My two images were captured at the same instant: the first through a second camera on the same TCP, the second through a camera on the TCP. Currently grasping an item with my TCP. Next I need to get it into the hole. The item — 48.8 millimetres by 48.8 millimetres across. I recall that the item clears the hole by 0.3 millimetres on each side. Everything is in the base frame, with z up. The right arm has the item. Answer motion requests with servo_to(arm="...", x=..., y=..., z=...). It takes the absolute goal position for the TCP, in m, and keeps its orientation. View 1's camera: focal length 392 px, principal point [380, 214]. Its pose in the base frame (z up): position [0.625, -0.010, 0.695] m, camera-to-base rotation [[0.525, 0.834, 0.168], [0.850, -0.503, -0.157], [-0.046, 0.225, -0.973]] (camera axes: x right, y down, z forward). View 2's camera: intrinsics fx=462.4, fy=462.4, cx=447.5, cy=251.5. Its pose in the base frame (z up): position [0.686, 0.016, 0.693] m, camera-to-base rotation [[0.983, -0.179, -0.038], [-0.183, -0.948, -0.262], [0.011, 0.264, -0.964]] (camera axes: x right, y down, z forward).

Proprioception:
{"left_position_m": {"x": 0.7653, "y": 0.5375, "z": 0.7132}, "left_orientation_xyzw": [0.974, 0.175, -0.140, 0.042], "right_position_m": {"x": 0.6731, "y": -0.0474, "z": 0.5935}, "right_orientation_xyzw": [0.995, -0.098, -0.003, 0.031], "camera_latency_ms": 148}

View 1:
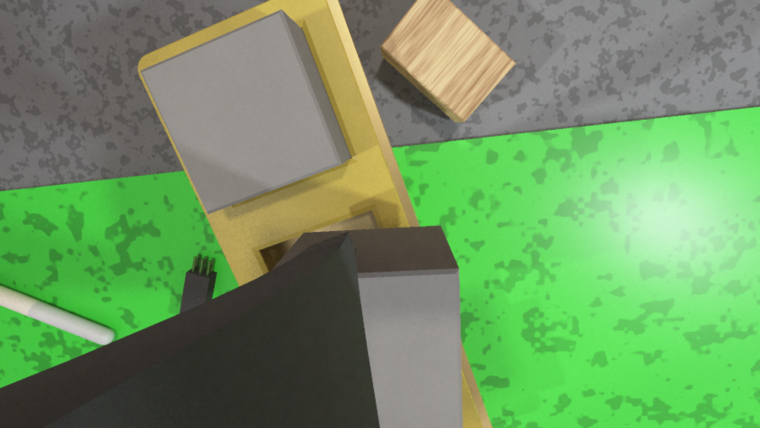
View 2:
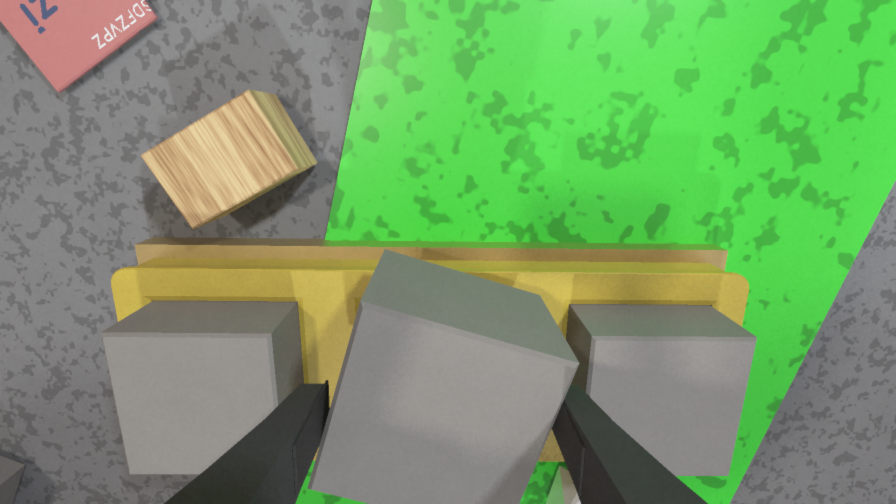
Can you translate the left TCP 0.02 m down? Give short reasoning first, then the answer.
Now at {"x": 0.7653, "y": 0.5375, "z": 0.7132}
Move by {"x": 0.0000, "y": 0.0000, "z": -0.0200}
x: 0.7653 + 0.0000 = 0.7653
y: 0.5375 + 0.0000 = 0.5375
z: 0.7132 - 0.0200 = 0.6932
Answer: servo_to(arm="left", x=0.7653, y=0.5375, z=0.6932)

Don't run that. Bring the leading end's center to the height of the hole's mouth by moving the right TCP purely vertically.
servo_to(arm="right", x=0.6731, y=-0.0474, z=0.5795)
